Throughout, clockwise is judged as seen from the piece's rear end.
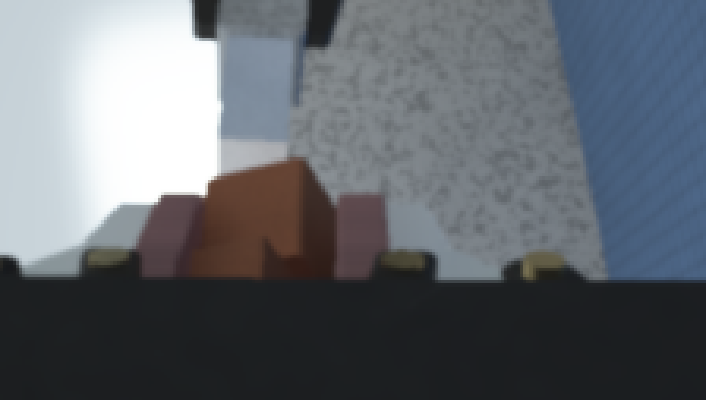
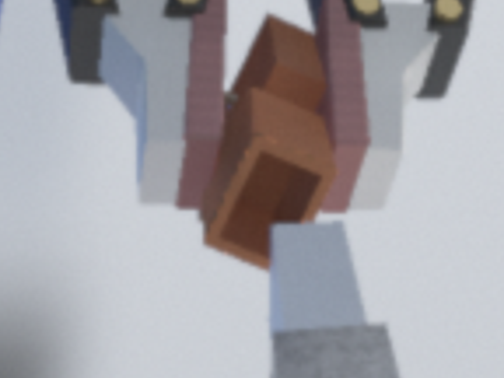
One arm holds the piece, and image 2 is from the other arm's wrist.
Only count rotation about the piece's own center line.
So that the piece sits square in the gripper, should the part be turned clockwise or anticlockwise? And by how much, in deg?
clockwise, 20.5 degrees

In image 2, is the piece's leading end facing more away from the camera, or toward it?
toward
